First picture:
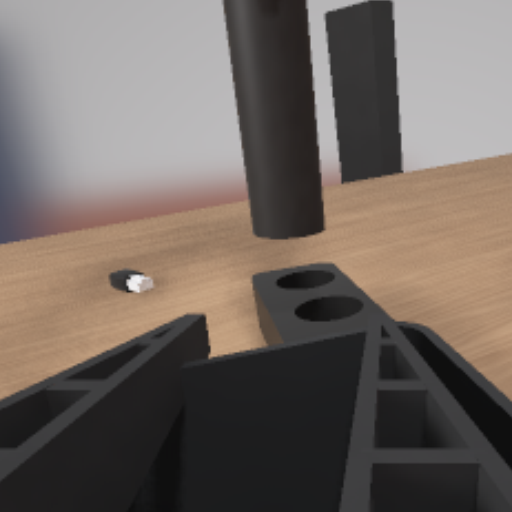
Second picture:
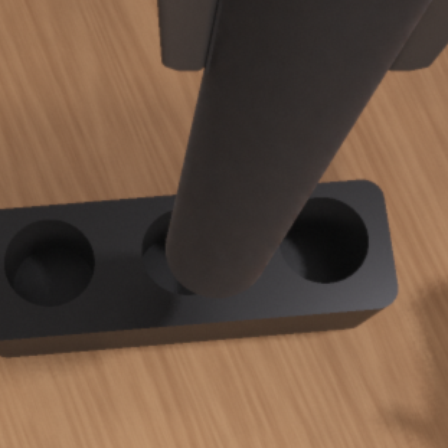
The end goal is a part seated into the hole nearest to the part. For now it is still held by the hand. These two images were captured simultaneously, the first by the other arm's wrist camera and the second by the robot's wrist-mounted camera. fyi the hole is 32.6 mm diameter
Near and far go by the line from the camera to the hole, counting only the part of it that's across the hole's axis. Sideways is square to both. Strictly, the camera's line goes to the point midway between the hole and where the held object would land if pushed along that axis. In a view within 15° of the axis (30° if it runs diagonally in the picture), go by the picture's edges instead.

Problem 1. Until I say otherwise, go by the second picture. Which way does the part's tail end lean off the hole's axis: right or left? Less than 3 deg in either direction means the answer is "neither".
neither

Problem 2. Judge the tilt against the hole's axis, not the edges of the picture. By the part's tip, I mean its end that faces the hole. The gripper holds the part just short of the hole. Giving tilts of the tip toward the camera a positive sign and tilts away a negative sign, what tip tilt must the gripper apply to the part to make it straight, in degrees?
-2°

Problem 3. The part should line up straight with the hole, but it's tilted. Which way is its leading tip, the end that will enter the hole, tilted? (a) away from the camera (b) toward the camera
b

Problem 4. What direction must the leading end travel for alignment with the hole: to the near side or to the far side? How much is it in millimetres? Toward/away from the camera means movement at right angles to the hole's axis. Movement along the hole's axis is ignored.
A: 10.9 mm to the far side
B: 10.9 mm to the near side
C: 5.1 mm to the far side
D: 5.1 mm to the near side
A

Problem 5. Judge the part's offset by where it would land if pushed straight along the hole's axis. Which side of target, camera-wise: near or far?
Near.

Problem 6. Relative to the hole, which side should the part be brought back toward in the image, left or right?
Left

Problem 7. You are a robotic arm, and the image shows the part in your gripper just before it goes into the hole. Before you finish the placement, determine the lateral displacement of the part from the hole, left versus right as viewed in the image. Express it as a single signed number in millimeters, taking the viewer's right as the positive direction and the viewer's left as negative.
+8.8 mm
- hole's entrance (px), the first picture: [329, 308]
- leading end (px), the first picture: [289, 230]
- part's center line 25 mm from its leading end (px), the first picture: [283, 170]
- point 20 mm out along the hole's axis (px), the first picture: [324, 267]
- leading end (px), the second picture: [216, 249]
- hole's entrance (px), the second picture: [186, 251]
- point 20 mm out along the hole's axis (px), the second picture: [194, 230]
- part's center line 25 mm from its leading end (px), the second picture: [230, 214]
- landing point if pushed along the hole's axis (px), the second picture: [198, 287]
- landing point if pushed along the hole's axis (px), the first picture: [301, 315]
